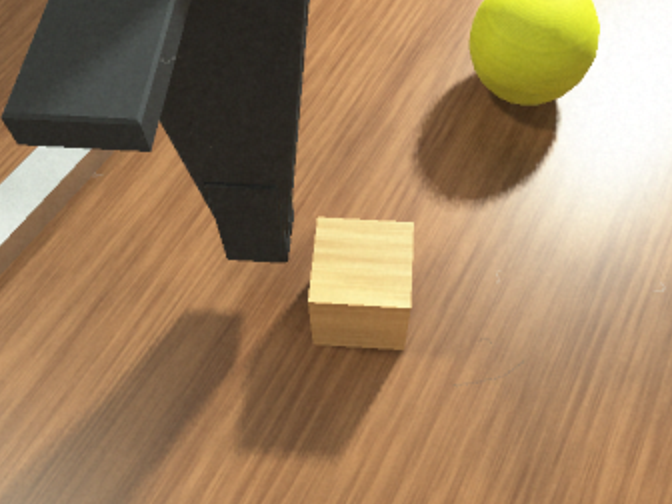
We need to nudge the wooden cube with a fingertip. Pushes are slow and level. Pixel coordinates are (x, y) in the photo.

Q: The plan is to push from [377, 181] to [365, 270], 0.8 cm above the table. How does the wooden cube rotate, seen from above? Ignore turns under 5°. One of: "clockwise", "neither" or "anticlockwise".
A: neither
